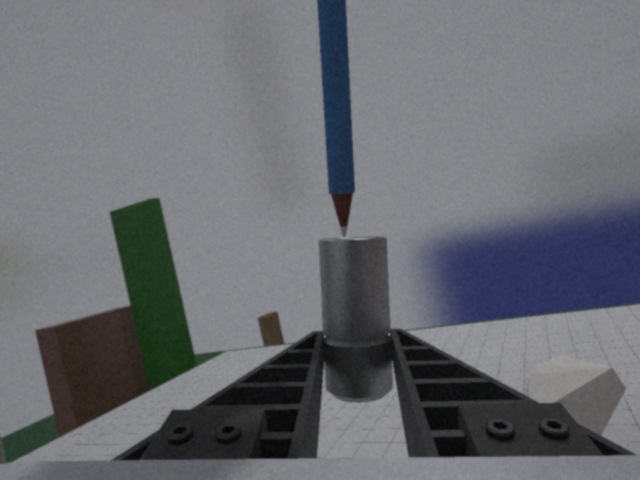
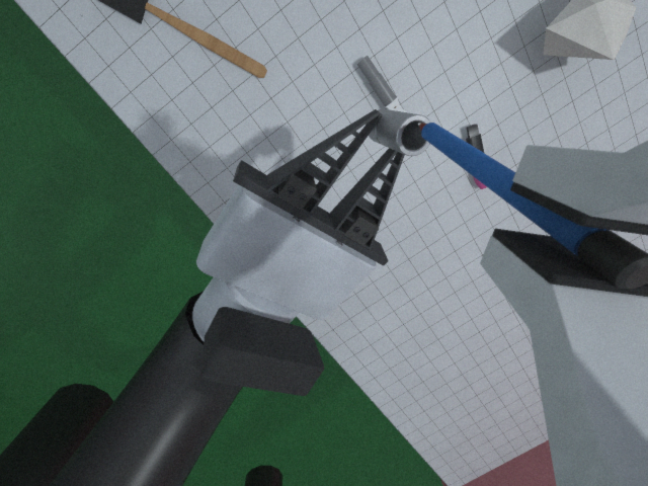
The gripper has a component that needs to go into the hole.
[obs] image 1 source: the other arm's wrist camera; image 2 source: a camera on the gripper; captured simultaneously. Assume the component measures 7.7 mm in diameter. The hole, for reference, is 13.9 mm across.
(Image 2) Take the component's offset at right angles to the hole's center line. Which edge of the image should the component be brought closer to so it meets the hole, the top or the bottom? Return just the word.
bottom
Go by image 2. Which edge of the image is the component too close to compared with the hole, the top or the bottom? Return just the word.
top
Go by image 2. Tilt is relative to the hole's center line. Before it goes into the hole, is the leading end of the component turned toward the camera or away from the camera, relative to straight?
away
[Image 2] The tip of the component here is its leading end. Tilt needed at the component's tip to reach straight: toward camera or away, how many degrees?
Toward, 4°
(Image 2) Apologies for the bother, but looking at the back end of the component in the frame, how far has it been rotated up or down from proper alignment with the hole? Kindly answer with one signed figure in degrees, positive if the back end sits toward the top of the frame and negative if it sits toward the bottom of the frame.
-9°
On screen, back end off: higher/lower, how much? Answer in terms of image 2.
Lower, 9°
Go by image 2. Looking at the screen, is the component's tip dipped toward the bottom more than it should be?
No
